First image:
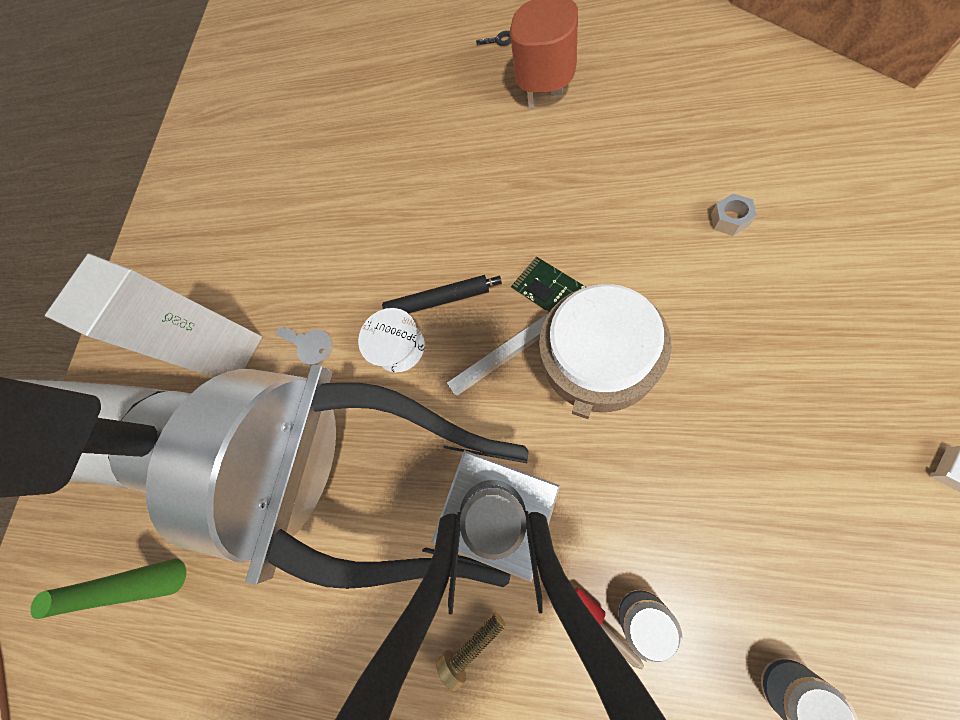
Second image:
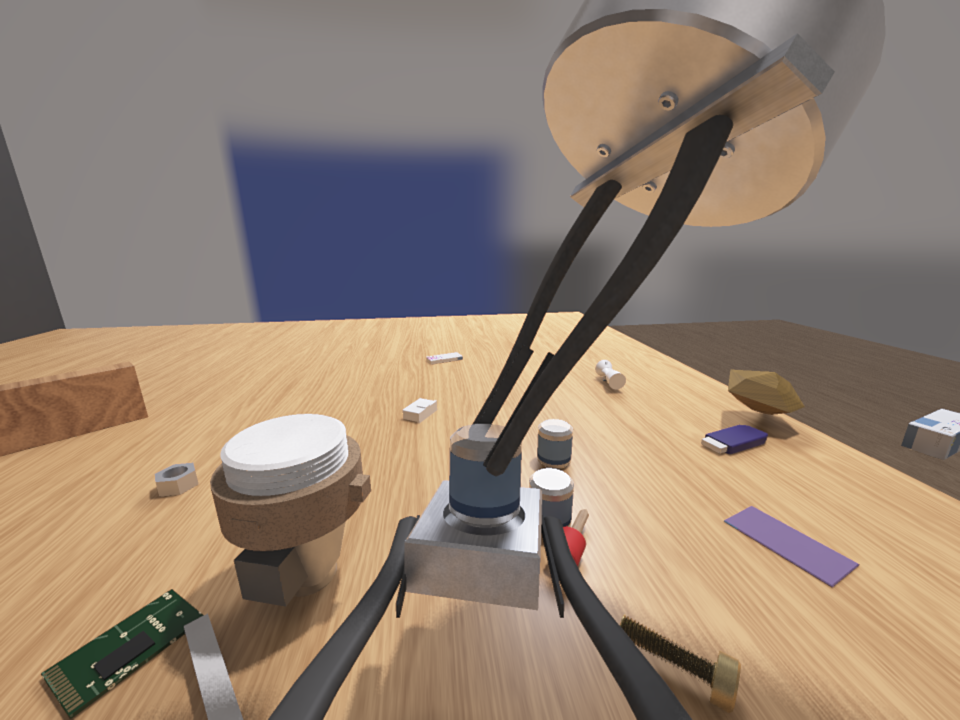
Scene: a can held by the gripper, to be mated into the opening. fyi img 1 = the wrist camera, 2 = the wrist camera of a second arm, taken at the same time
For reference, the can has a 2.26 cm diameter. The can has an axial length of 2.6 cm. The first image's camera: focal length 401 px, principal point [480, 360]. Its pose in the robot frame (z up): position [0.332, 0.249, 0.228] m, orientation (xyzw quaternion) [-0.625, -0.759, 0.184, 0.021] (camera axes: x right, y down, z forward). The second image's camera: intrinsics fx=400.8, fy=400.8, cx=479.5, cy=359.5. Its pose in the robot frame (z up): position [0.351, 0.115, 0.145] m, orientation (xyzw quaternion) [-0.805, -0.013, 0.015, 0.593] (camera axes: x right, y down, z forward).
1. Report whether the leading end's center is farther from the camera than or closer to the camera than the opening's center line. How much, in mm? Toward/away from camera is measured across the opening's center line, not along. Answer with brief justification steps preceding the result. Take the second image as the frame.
Leading end at [484, 512], opening at [484, 512]
Gap along the axis ≈ 0.1 mm
Pushed straight in, it lands at [484, 512]
Its miss has a component of 0.0 px farther from the camera
Scale that way ≈ 1.55 px/mm
Offset = 0.0 / 1.55 = 0.0 mm
Final answer: 0.0 mm

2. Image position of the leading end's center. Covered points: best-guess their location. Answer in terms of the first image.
[492, 514]

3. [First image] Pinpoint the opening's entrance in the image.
[492, 514]

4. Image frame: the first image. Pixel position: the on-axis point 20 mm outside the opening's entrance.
[492, 521]

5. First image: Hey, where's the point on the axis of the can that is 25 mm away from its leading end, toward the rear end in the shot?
[493, 523]

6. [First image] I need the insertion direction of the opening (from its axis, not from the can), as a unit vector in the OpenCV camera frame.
[0.03, 0.25, 0.97]

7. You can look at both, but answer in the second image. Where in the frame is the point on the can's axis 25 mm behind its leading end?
[486, 436]

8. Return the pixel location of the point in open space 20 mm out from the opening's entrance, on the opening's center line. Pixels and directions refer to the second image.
[485, 452]

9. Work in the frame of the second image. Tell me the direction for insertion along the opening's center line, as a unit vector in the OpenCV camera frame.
[-0.02, 0.99, 0.12]

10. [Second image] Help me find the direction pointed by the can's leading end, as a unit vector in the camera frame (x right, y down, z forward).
[-0.02, 0.99, 0.12]

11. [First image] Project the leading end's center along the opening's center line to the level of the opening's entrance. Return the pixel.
[492, 514]
